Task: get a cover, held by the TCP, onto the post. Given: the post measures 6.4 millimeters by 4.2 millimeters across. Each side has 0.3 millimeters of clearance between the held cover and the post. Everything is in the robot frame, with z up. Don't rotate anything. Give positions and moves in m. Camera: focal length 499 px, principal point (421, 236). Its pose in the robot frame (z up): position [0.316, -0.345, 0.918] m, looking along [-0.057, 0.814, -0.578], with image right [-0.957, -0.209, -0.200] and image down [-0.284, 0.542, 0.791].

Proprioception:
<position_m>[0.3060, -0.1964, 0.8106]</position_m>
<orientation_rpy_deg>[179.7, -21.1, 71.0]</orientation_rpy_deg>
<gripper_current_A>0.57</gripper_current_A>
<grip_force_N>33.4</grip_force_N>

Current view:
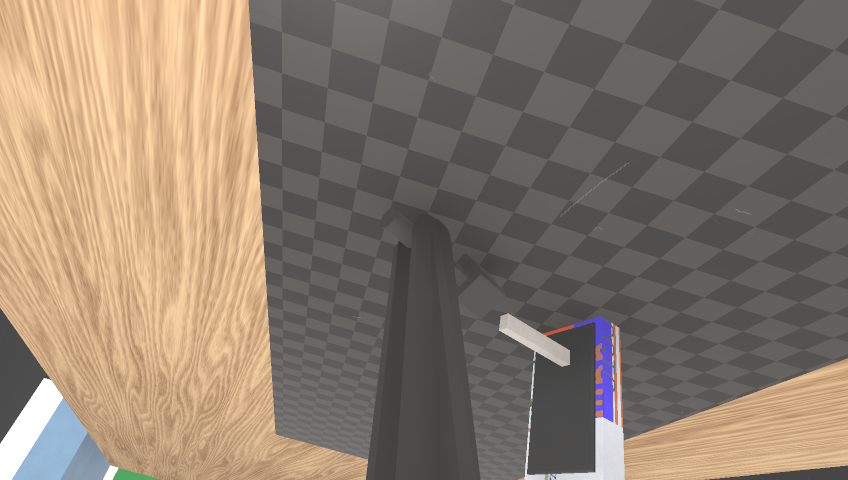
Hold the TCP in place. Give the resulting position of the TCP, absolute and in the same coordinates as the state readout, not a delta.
[0.3060, -0.1964, 0.8106]
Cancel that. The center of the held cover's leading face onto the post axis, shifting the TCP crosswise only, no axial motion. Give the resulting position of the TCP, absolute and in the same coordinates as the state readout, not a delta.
[0.3059, -0.1967, 0.8170]
